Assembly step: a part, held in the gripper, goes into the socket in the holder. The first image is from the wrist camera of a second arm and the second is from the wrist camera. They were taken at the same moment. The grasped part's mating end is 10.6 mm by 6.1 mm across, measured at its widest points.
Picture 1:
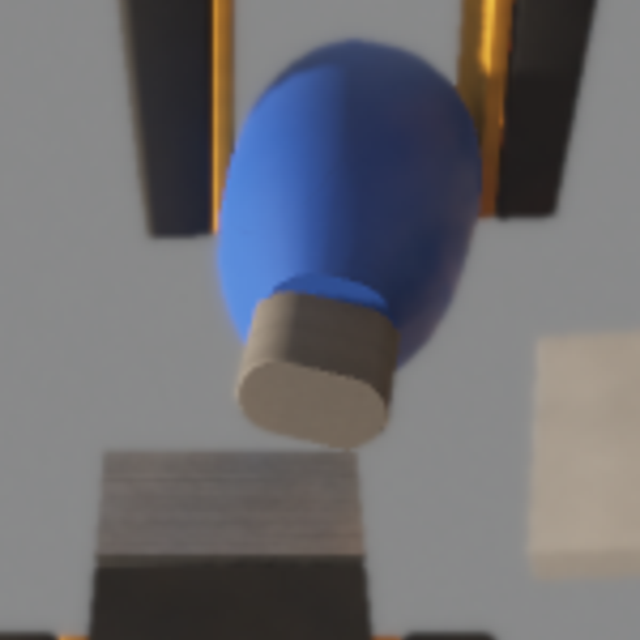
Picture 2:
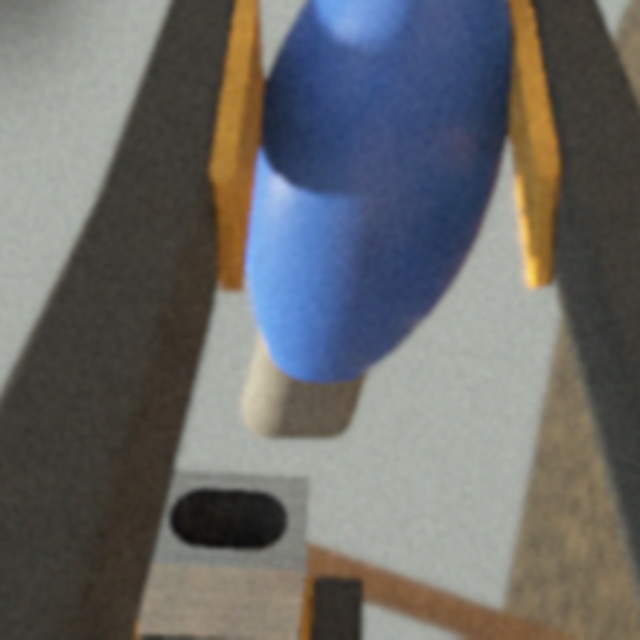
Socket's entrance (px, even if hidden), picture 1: x=230, y=521
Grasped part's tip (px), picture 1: x=311, y=406
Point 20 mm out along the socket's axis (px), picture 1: x=230, y=351
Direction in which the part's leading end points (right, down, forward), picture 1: [-0.13, 0.59, -0.80]
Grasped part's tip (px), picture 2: x=296, y=414
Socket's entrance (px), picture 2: x=228, y=518
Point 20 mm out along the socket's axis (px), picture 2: x=240, y=369
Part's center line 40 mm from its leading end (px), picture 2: x=400, y=62
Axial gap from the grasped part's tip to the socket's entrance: 14.0 mm
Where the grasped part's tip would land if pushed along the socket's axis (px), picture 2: x=286, y=516
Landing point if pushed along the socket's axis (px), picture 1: x=318, y=529

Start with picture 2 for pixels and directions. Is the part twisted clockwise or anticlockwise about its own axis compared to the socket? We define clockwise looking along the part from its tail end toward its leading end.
Anticlockwise

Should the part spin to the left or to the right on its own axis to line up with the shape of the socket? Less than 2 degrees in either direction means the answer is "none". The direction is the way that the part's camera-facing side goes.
Left

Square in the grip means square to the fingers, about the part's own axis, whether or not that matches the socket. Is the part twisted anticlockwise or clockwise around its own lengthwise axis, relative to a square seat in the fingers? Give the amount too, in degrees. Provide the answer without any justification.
Anticlockwise, 11 degrees

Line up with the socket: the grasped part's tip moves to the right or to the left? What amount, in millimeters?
Left, 5.5 mm

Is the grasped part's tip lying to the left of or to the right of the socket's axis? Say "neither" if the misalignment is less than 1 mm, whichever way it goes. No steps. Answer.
Right

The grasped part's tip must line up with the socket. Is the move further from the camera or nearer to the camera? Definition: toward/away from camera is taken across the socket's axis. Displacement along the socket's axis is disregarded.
Nearer

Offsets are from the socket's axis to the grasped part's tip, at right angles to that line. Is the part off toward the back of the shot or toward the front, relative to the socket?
Toward the back

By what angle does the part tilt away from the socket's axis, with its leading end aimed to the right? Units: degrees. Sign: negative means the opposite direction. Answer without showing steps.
-8

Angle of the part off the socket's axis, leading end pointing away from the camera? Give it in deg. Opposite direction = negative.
-1
